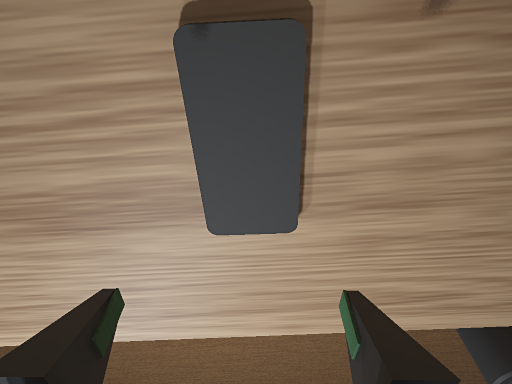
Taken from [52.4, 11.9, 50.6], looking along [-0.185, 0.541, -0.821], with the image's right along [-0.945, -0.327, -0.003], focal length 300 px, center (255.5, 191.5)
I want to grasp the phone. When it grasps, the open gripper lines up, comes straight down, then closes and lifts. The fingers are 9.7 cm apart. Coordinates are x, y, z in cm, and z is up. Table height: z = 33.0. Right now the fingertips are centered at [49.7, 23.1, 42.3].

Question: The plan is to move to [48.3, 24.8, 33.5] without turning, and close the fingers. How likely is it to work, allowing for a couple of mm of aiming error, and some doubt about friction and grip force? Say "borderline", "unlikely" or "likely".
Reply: likely

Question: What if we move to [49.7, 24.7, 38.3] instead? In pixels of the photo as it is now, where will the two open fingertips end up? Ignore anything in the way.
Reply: [145, 253] and [312, 255]

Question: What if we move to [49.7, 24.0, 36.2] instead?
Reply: [156, 222] and [311, 223]

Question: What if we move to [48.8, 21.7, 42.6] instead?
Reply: [144, 285] and [377, 287]

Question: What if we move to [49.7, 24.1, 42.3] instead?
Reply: [120, 309] and [329, 311]
